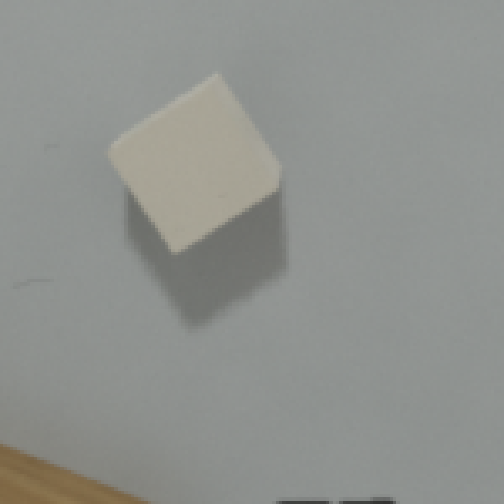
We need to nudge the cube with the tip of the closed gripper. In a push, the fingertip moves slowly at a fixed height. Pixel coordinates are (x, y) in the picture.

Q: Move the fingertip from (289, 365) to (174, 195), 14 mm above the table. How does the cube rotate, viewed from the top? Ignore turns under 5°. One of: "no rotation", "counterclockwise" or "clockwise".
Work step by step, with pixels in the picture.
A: In the picture, it goes mostly up.
The center of mass is at (197, 160).
The push's line passes left of the center of mass.
Pushing up, left of the center of mass, turns it clockwise.
Answer: clockwise
